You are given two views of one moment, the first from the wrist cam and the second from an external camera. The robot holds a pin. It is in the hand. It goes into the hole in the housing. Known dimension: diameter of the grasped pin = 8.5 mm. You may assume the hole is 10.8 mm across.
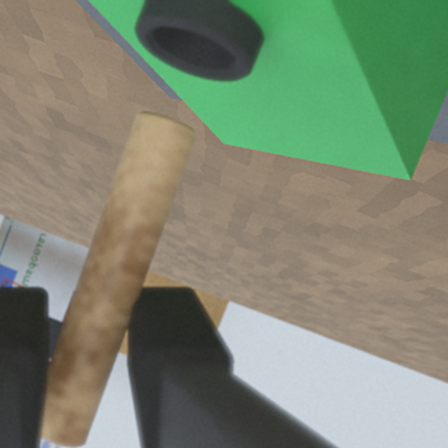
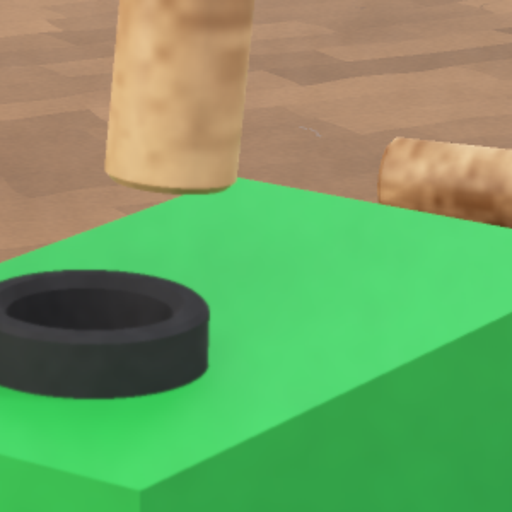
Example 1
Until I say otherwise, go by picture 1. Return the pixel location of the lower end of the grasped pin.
(167, 122)
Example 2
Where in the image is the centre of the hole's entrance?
(191, 53)
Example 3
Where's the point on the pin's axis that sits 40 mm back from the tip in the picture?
(67, 402)
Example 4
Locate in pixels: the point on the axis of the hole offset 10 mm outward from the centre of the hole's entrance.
(161, 129)
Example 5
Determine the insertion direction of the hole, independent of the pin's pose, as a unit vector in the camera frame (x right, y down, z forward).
[0.36, -0.93, -0.05]
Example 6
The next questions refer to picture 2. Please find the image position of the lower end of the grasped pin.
(169, 182)
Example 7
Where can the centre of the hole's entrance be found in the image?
(89, 301)
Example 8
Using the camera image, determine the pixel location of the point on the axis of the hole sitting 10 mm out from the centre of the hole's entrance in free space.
(92, 150)
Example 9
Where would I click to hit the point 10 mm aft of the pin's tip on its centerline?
(184, 27)
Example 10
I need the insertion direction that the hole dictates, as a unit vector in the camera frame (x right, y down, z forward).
[0.01, 0.93, 0.36]
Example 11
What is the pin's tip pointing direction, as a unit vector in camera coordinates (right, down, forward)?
[-0.06, 0.95, 0.30]
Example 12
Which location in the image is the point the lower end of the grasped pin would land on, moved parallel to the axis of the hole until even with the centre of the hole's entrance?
(166, 292)
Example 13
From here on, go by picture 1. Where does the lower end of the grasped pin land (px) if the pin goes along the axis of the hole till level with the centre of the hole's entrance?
(188, 69)
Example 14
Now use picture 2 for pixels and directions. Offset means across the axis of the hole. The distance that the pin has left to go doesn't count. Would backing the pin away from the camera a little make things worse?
Yes
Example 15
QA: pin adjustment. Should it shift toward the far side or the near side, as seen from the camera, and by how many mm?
Near side, 2 mm
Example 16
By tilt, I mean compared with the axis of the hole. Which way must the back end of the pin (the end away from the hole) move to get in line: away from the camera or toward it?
Toward it
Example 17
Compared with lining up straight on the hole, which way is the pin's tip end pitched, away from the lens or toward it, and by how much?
Toward the lens, 4°
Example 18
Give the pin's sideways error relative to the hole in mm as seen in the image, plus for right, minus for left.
+5 mm
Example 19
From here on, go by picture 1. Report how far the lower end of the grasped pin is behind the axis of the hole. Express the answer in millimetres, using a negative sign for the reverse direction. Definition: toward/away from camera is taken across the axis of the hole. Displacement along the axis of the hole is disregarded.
5
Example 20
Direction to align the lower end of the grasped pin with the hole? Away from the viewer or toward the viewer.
Toward
